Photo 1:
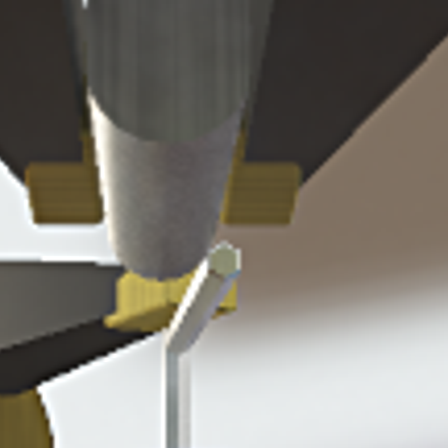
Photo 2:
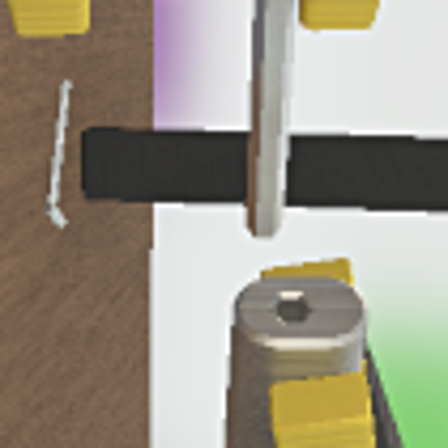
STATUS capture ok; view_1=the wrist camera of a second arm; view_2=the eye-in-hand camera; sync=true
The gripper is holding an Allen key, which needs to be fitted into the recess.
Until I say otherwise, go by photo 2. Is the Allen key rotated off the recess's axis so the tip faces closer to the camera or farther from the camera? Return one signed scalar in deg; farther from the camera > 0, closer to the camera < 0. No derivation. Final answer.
4.8
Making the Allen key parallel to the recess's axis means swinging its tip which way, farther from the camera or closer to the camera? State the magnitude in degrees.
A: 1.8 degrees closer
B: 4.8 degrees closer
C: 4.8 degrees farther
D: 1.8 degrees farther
B
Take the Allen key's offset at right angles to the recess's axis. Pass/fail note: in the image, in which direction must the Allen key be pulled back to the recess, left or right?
Right
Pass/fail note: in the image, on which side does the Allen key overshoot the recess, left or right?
Left
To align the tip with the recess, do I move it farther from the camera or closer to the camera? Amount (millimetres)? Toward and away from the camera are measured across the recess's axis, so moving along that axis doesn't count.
closer, 7.2 mm
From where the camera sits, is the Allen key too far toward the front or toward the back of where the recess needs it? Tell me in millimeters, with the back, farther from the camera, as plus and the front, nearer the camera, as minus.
+7.2 mm
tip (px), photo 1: (224, 261)
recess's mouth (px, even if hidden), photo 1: (161, 217)
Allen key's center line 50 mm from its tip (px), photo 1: (182, 334)
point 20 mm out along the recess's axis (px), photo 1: (160, 253)
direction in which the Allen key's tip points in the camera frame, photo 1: [0.08, -0.14, -0.99]
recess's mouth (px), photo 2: (292, 306)
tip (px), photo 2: (263, 227)
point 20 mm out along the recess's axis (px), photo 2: (305, 199)
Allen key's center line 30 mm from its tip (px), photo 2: (272, 62)
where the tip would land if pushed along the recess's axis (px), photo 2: (260, 263)
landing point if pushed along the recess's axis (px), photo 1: (228, 248)
